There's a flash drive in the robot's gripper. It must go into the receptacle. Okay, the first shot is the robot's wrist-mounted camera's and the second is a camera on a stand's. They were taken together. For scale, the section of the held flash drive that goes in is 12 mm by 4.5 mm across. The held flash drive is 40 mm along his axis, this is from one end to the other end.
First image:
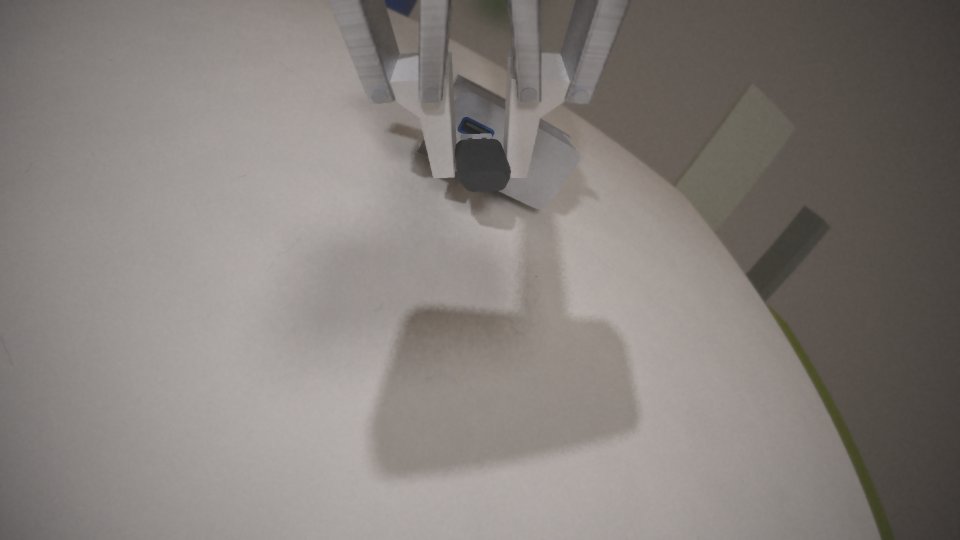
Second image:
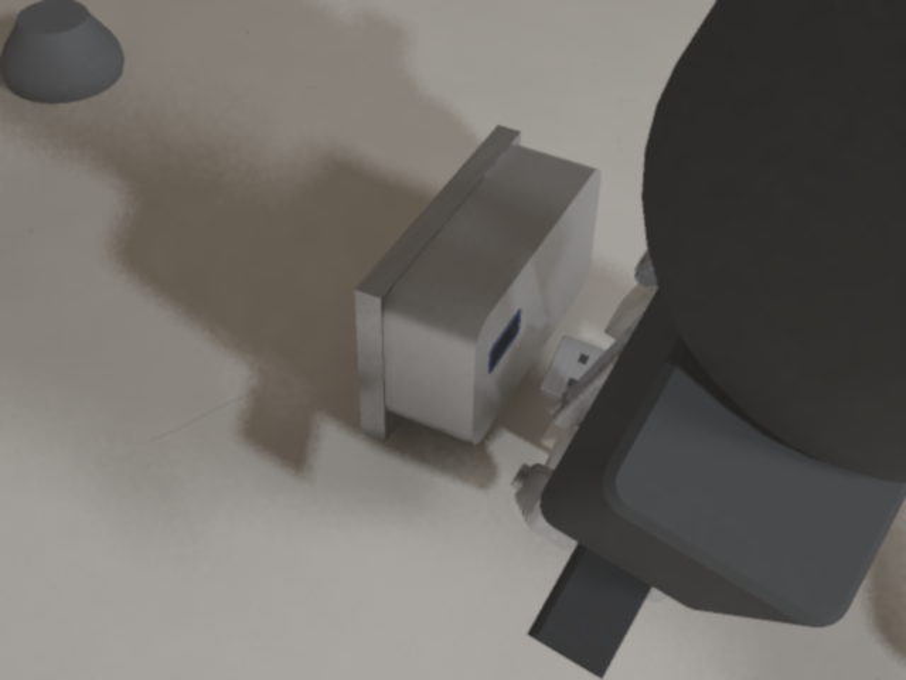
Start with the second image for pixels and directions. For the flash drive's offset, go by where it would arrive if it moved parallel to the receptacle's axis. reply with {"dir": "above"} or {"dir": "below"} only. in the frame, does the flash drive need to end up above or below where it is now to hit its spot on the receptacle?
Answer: {"dir": "above"}
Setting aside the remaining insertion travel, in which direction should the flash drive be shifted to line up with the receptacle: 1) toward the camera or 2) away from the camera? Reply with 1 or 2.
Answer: 2
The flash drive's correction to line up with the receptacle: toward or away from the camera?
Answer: Away
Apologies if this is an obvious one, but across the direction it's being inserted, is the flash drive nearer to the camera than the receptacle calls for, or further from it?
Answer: nearer
